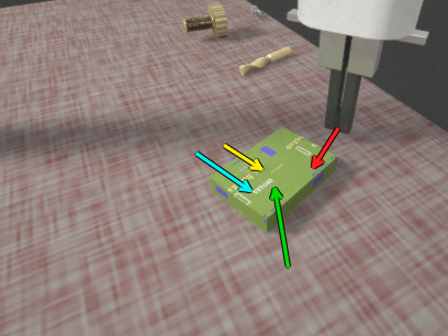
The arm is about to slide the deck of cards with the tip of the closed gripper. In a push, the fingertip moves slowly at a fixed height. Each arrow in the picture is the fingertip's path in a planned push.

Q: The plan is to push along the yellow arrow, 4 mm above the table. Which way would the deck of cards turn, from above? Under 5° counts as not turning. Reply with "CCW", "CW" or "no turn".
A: no turn

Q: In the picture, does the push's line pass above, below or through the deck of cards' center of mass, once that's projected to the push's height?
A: Through it

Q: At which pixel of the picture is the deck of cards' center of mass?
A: (275, 173)

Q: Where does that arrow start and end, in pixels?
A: From (224, 145) to (261, 168)
